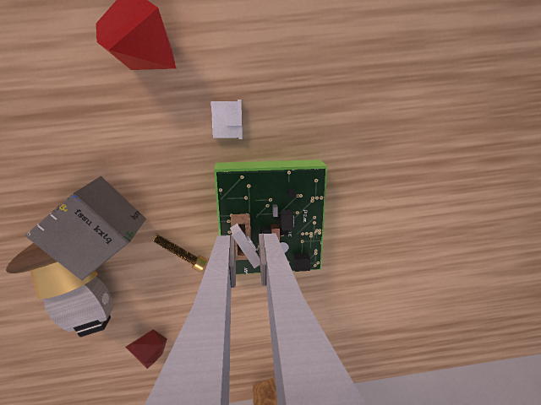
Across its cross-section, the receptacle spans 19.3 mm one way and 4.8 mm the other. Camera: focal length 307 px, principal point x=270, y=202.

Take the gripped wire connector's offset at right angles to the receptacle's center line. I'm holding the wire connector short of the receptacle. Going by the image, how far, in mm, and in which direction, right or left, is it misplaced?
0.9 mm, right

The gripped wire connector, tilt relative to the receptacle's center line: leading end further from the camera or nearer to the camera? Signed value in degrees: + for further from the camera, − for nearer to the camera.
9

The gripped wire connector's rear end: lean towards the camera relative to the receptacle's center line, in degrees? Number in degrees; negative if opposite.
9

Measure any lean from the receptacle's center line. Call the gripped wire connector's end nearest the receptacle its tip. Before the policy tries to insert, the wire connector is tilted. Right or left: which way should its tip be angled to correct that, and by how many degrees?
Right, 8 degrees

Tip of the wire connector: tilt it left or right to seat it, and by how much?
Right by 8°

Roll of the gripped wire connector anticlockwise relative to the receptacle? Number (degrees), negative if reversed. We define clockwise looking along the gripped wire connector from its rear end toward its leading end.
29

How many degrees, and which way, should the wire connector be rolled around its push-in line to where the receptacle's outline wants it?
29° clockwise.

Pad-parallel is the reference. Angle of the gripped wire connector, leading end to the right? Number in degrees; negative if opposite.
-8

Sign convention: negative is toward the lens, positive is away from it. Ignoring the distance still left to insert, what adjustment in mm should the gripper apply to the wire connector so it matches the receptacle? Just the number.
2.2

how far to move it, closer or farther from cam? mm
farther, 2.2 mm

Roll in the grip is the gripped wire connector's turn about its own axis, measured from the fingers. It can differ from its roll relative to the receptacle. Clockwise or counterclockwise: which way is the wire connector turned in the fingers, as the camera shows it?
counterclockwise

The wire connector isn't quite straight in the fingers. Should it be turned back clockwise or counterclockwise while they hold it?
It should be turned back clockwise, 30 degrees.

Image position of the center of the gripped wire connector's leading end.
x=243, y=239

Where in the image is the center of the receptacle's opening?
x=241, y=240

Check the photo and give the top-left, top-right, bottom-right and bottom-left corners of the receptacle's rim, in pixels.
x=236, y=224, x=245, y=223, x=246, y=255, x=237, y=255

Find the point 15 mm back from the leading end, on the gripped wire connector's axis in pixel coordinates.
x=247, y=248

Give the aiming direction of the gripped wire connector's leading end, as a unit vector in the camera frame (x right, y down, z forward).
[-0.23, -0.19, 0.96]

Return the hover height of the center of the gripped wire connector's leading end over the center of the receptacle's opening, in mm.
3.8 mm

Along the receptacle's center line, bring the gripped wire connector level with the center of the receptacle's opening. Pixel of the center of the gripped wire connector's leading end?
x=243, y=236
